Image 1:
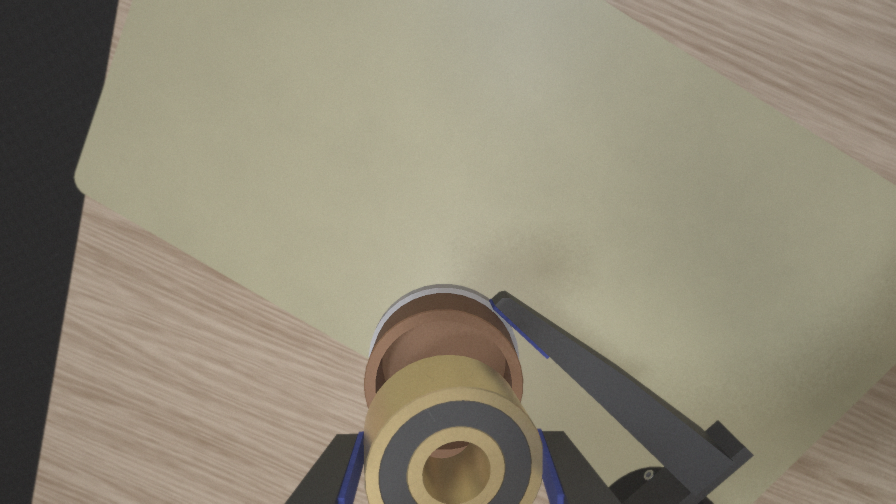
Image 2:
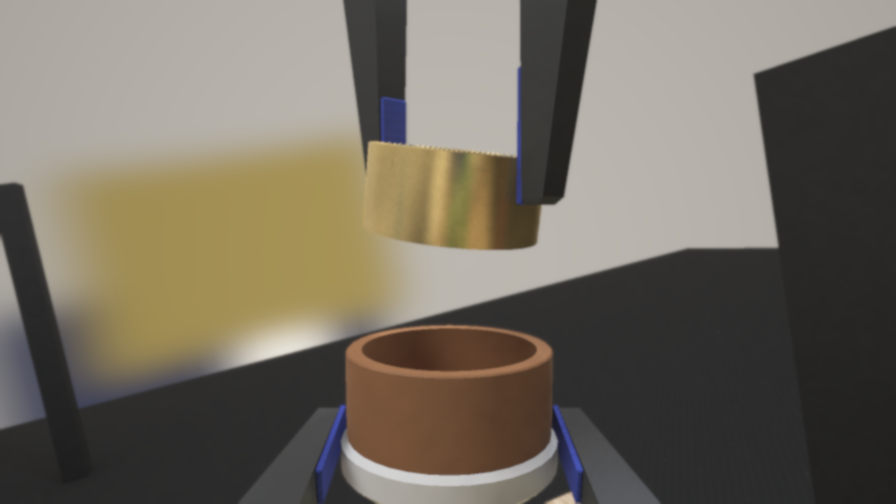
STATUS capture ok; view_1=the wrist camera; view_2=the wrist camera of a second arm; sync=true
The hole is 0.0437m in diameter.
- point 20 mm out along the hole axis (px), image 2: (449, 267)
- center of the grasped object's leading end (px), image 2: (450, 231)
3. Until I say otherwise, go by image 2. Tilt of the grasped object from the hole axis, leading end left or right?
left
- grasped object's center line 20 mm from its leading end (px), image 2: (458, 150)
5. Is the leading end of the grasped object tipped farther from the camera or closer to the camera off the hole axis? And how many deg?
farther, 7°
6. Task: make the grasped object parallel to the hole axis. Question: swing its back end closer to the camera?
no
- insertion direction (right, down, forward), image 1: [-0.01, -0.17, 0.98]
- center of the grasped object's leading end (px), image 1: (444, 430)
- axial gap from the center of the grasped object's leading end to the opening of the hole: 2.9 cm
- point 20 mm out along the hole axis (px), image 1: (443, 415)
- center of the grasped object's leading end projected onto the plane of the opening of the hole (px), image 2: (450, 346)
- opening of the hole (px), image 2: (449, 346)
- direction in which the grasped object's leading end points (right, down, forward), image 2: [-0.10, 0.98, 0.19]
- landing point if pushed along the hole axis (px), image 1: (444, 386)
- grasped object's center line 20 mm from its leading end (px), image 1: (456, 472)
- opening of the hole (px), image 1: (443, 386)
